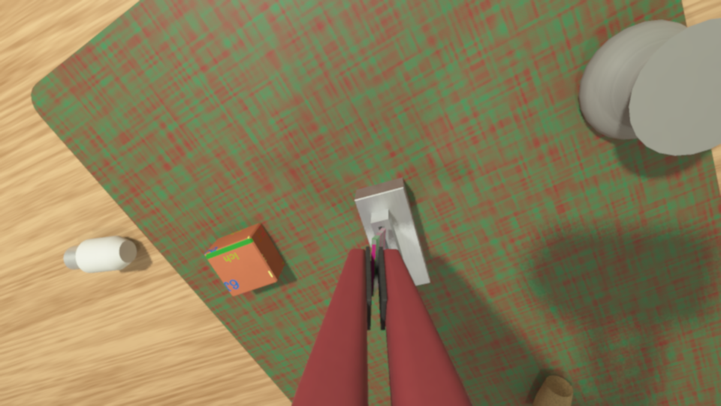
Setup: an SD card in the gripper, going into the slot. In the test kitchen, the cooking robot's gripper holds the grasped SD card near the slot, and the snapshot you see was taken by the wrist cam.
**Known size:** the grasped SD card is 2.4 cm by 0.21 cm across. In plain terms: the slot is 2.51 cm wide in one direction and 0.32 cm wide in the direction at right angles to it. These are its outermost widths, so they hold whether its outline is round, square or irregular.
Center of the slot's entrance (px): [387, 246]
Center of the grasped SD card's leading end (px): [382, 252]
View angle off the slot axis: 31 degrees
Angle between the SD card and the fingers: 31 degrees
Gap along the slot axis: 10.6 mm
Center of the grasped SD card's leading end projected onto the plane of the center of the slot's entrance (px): [382, 241]
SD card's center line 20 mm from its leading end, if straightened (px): [382, 275]
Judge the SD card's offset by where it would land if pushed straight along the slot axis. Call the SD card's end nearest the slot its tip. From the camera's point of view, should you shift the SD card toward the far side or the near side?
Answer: The far side
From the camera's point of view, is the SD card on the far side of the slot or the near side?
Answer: The near side
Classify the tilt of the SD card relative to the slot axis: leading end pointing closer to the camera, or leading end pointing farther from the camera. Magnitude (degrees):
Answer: 20 degrees farther
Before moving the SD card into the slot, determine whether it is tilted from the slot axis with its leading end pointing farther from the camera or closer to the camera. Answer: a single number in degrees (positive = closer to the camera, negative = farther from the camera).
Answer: -20
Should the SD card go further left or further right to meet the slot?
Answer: right
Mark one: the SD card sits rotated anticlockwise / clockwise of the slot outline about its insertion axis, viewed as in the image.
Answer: clockwise
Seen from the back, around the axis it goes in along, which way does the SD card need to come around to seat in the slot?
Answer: Counterclockwise
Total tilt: 21 degrees
